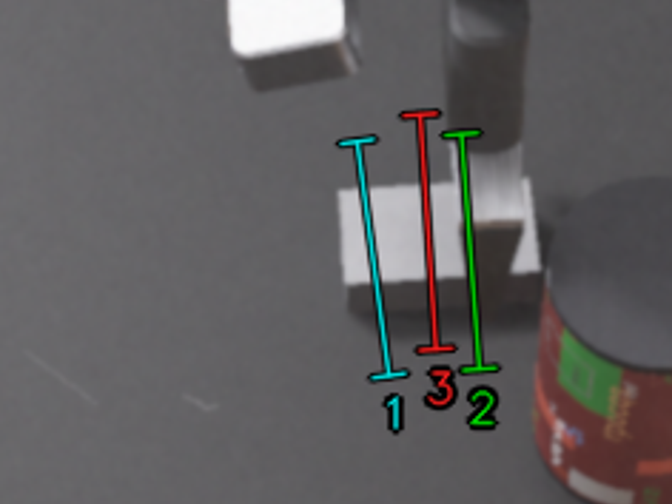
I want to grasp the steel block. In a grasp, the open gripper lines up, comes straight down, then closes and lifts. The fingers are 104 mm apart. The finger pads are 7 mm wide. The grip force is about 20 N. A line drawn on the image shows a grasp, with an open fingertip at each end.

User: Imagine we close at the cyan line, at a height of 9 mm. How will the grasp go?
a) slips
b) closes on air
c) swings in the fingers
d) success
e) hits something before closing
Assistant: d
